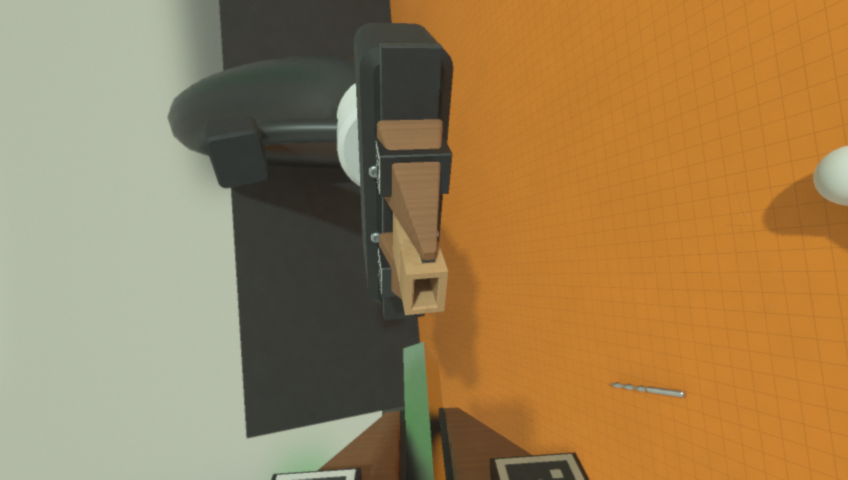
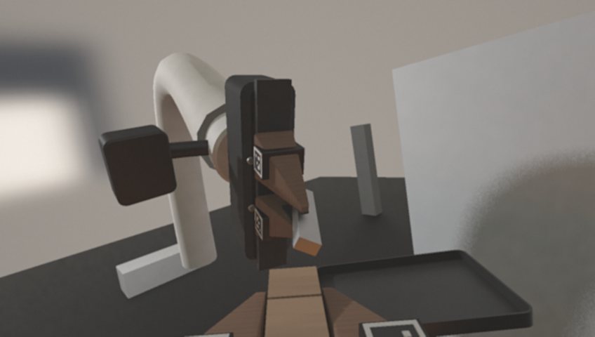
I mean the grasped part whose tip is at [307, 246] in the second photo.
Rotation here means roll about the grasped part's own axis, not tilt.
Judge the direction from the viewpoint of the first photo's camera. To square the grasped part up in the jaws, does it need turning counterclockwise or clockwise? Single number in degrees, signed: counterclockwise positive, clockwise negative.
-22

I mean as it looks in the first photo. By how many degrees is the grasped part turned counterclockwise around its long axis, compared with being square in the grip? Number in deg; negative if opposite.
+22

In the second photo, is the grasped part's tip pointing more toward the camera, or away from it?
Toward
